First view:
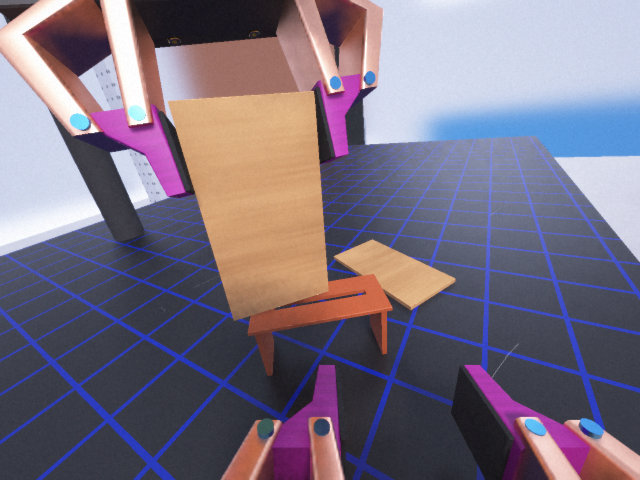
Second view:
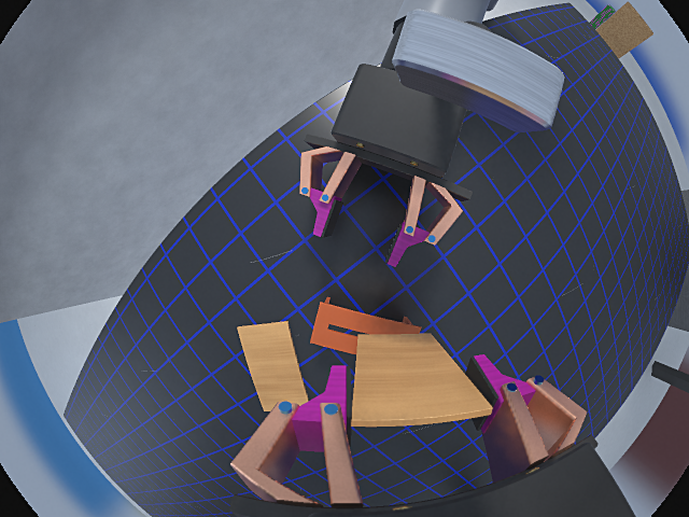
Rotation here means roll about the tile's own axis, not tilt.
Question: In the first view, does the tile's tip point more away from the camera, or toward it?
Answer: Away
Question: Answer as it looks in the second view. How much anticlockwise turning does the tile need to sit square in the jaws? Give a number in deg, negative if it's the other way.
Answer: 0.1
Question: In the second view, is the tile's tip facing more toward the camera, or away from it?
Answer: Away
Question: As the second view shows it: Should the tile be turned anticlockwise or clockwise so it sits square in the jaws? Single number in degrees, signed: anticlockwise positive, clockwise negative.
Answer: 0.1
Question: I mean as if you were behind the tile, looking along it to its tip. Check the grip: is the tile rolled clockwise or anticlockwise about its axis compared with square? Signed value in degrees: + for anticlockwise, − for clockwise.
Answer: -0.1
